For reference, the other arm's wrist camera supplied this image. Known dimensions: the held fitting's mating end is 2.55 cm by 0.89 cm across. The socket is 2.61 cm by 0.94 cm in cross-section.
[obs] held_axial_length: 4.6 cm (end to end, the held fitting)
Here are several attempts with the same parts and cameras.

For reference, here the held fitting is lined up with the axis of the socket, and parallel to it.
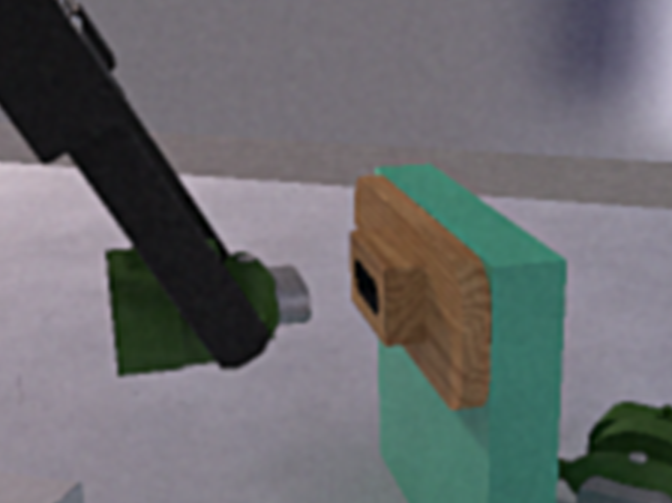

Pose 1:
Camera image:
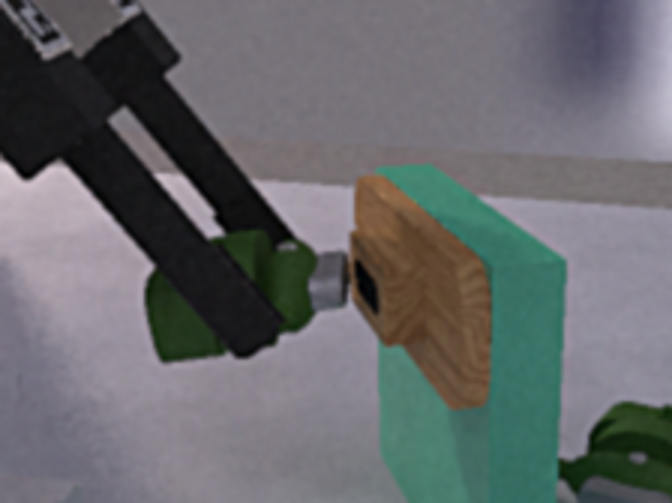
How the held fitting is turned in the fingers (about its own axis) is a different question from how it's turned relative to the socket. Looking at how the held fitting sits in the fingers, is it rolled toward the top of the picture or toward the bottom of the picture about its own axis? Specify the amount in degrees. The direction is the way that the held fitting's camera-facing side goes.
0 degrees
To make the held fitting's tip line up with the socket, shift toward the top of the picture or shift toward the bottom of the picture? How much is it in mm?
Down, 2.6 mm

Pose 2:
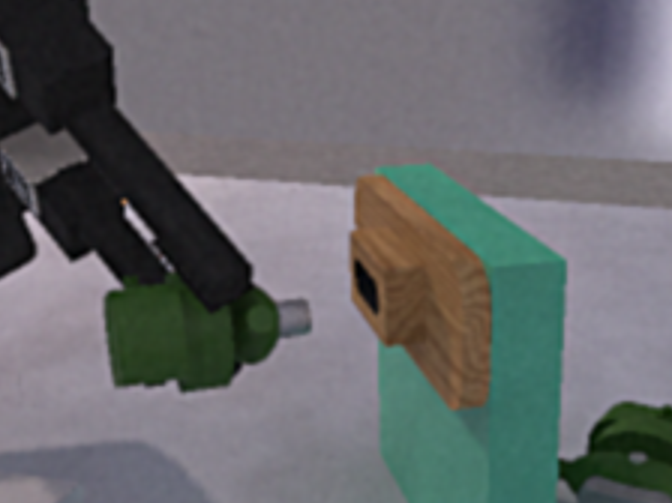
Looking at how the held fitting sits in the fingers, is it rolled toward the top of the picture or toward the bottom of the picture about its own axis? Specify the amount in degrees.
Down, 25 degrees
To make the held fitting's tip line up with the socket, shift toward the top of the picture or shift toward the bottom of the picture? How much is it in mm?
Up, 6.2 mm

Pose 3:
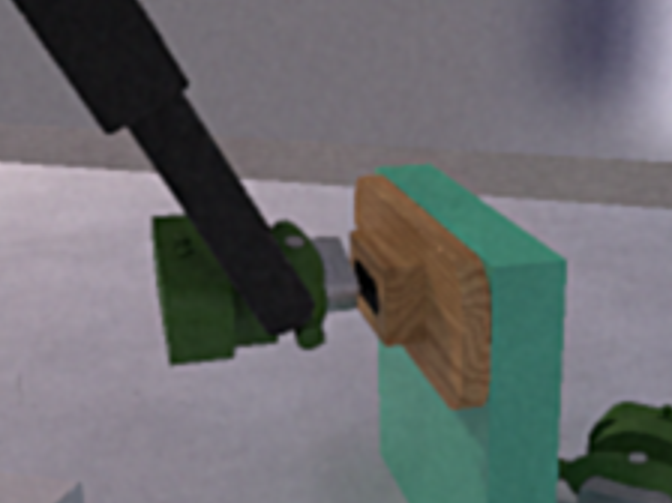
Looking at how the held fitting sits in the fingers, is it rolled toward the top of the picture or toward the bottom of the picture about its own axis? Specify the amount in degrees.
Down, 16 degrees
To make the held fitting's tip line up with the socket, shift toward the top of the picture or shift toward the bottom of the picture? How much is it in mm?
Down, 4.1 mm

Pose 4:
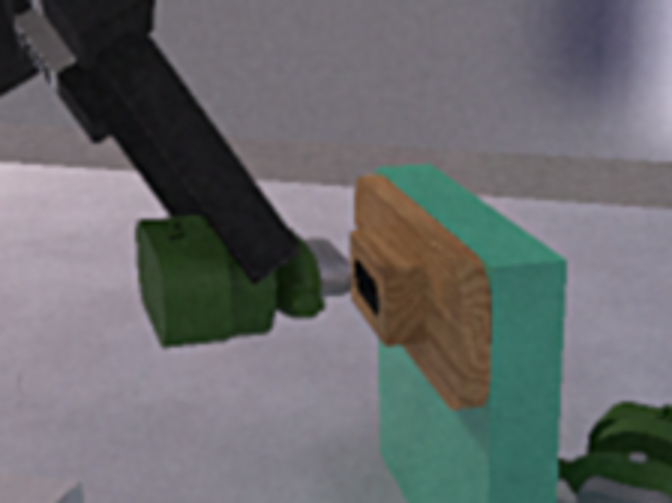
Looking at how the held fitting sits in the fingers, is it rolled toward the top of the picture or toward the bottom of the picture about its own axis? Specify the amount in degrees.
Down, 29 degrees
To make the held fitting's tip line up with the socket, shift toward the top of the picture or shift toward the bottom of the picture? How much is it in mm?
Down, 5.9 mm

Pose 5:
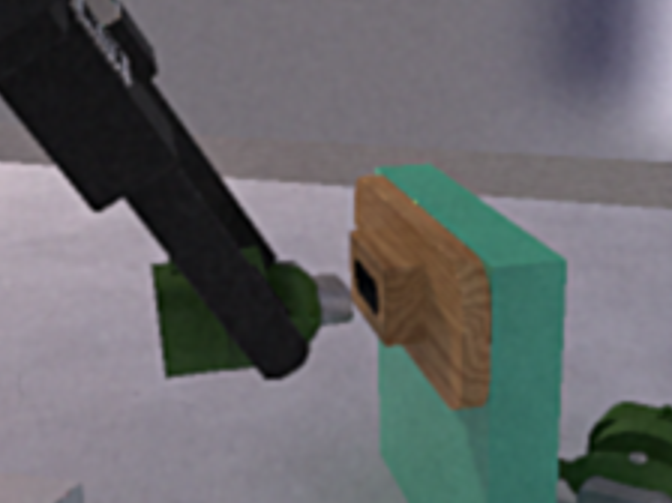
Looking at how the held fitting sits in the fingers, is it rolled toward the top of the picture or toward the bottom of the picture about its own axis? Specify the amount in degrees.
Up, 15 degrees
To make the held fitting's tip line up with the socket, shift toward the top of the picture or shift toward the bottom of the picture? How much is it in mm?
Up, 2.1 mm

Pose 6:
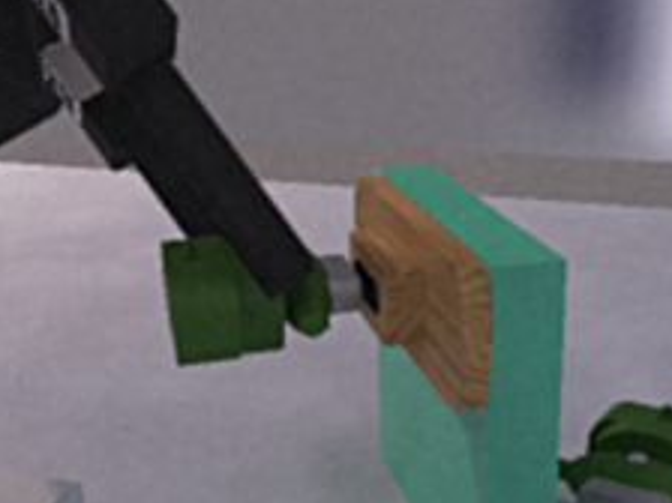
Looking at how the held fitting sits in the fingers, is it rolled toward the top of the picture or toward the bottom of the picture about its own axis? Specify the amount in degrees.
Down, 32 degrees
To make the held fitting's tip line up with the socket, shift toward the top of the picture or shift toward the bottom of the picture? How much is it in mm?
Down, 1.6 mm

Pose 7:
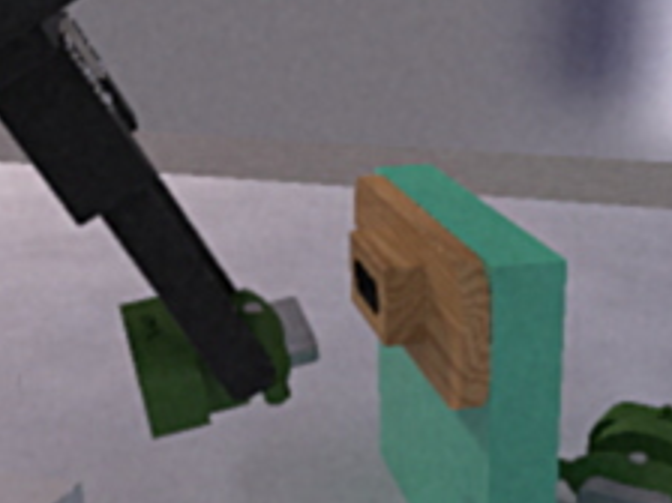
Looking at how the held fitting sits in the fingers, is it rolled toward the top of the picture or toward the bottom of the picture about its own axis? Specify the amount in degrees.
Down, 13 degrees
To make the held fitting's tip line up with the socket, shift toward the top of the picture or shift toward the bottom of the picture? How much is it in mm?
Up, 9.0 mm
